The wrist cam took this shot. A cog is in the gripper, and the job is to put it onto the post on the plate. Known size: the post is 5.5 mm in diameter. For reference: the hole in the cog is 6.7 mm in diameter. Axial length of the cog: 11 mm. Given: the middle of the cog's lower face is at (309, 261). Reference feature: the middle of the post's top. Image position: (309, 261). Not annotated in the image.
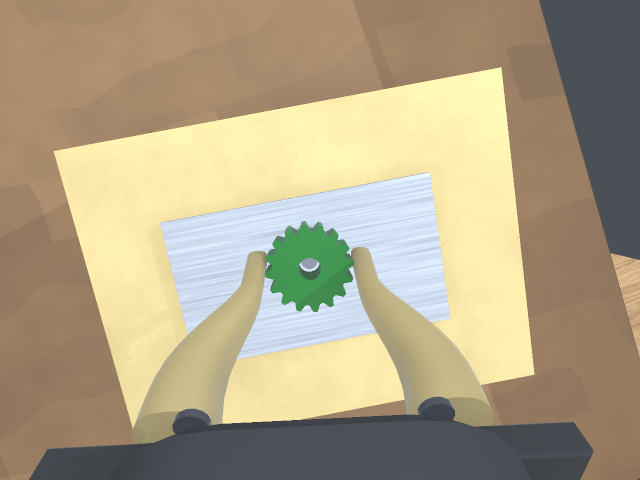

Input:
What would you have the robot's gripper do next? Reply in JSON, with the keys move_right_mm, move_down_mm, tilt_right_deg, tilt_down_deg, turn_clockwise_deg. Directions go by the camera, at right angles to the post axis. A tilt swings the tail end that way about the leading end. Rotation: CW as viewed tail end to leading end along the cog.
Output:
{"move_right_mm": 0.0, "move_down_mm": 0.0, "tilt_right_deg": 0, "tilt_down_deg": 0, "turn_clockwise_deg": 0}
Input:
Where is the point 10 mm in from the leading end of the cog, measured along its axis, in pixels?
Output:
(309, 268)
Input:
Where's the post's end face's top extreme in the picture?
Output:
(309, 255)
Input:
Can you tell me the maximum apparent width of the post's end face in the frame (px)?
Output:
12 px
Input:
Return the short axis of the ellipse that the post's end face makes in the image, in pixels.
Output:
12 px
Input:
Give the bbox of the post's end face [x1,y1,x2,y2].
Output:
[303, 255, 315, 267]
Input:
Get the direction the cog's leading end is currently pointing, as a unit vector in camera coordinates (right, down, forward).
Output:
[-0.03, -0.15, 0.99]
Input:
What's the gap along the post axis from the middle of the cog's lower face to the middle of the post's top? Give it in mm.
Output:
Hard to tell from nearly end-on: probably 0 to 3 mm. A look from the side would settle it.
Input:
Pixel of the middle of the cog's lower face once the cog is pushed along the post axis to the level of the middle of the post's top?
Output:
(309, 261)
